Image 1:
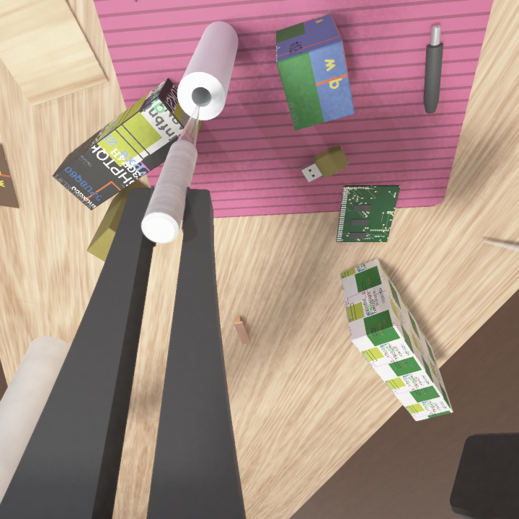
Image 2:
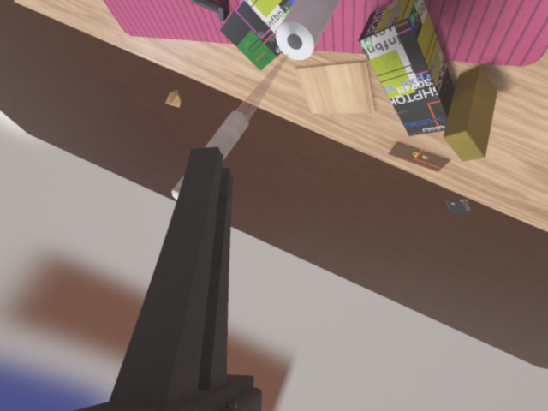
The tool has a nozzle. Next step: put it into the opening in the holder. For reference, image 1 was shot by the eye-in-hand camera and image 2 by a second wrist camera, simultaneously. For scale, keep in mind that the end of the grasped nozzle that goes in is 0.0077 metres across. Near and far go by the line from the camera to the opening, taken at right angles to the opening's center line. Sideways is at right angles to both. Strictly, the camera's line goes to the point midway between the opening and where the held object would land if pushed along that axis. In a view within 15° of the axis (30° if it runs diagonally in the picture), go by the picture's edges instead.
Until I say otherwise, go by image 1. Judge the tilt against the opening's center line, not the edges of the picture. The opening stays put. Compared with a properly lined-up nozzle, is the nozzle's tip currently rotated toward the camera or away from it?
The tip is rotated 5° away from the camera.

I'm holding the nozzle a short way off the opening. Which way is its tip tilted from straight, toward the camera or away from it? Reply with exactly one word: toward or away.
away

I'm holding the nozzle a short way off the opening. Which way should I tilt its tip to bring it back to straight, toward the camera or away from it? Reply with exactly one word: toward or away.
toward
